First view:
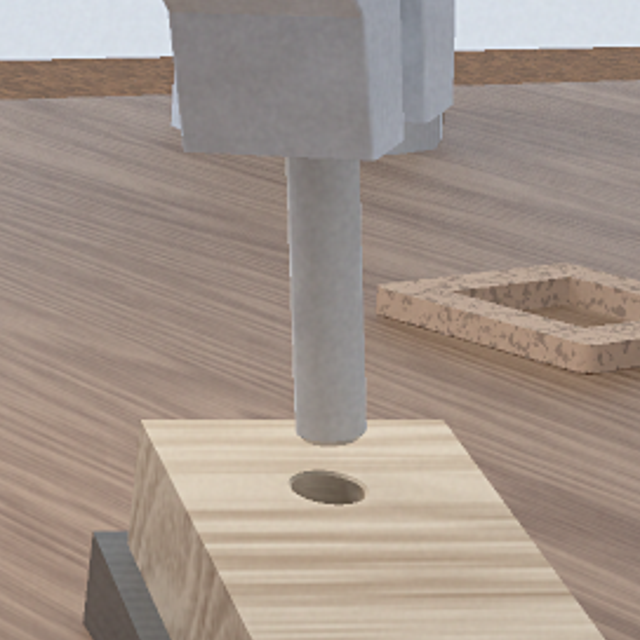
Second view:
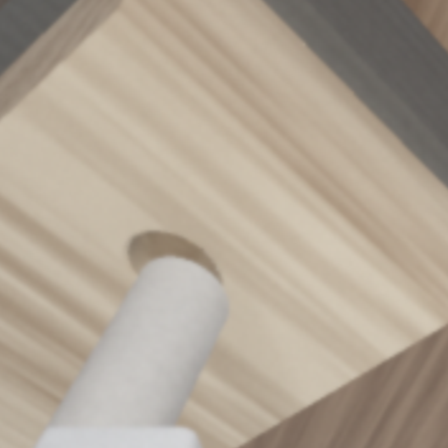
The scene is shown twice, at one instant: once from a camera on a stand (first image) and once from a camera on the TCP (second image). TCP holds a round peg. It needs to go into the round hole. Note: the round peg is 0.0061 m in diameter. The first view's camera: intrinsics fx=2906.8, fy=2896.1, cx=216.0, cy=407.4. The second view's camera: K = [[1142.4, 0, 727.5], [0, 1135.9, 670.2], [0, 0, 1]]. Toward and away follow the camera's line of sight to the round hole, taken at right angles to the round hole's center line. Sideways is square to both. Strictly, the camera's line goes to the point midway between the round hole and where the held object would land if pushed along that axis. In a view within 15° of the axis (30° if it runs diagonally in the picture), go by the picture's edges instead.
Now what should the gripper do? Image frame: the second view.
Swing the round peg's back end 4° right and 9° to the far side, pivoting on its tip. Shift the round peg 1 mm left and 2 mm to the far side. Then slide it straight in.
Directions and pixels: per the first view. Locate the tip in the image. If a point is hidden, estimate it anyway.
(331, 437)
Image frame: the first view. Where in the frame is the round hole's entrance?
(328, 487)
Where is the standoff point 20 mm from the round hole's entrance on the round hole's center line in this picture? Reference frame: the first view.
(357, 268)
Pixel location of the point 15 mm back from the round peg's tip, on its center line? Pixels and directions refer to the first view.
(326, 268)
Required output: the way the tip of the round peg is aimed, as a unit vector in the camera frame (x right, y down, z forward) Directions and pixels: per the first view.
[0.04, 0.95, 0.31]
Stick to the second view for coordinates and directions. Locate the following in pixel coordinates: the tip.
(186, 291)
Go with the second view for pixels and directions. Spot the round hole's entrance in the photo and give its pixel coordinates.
(173, 270)
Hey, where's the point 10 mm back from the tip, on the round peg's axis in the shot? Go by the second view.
(143, 371)
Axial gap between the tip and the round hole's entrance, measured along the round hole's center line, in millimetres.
4 mm
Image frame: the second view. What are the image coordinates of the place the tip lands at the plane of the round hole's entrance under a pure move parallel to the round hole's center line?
(199, 259)
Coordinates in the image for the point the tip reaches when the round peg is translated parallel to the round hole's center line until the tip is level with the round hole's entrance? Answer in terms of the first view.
(326, 475)
